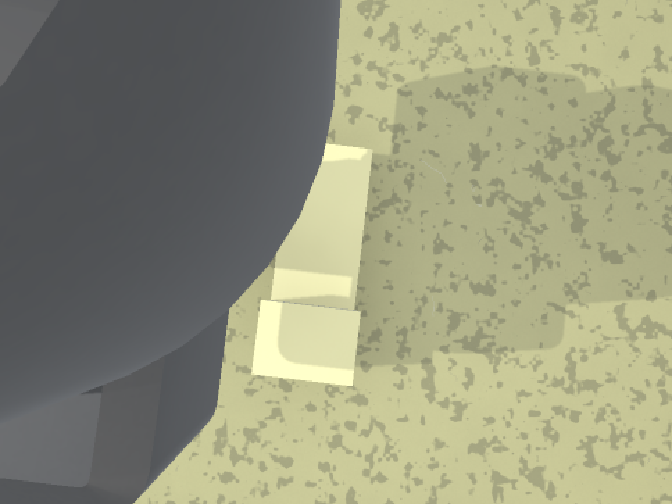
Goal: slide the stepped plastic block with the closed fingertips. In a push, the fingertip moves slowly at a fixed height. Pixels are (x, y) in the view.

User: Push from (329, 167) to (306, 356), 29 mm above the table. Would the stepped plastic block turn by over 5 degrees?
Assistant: No
